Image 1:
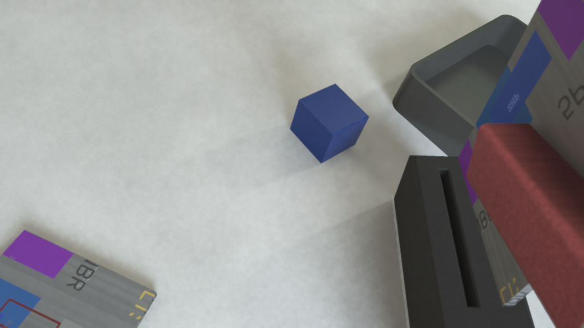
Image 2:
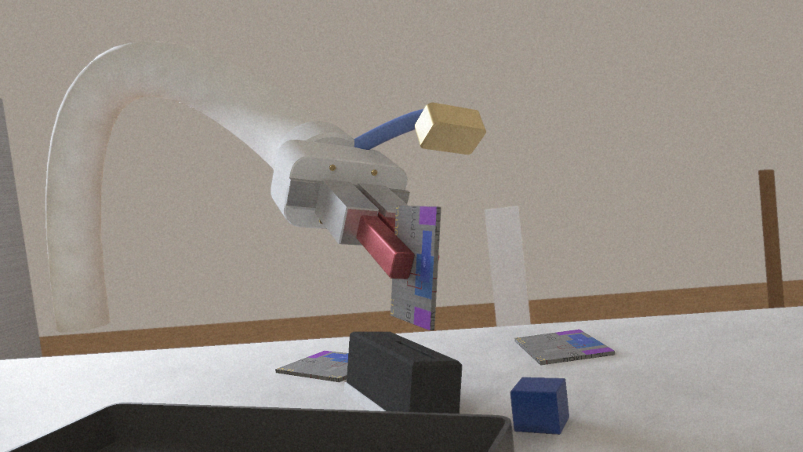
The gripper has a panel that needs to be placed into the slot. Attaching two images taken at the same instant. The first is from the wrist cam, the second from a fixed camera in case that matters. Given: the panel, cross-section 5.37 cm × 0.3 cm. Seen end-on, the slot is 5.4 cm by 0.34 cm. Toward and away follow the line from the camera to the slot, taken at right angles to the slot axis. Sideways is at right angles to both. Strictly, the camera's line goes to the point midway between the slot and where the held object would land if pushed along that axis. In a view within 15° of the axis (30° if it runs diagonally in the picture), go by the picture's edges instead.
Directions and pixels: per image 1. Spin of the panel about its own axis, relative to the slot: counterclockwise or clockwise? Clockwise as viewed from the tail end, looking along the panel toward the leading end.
counterclockwise
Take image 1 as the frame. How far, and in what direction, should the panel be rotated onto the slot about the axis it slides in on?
2 degrees clockwise
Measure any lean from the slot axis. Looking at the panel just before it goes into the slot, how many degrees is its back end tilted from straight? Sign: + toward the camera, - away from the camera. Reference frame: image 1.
-2°
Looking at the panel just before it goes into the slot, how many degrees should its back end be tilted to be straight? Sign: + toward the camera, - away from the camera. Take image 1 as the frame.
+2°
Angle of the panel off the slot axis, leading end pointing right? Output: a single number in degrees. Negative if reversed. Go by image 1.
0
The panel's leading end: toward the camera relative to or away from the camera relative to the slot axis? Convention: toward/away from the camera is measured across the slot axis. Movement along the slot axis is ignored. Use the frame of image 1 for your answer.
toward
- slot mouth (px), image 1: (457, 230)
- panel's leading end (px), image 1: (482, 223)
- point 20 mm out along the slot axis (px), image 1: (476, 200)
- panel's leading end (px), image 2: (411, 322)
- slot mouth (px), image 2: (416, 349)
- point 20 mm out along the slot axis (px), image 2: (418, 316)
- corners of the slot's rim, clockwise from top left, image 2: (396, 341), (401, 341), (439, 358), (434, 358)
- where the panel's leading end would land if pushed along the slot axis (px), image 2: (409, 347)
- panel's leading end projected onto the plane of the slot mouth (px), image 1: (466, 244)
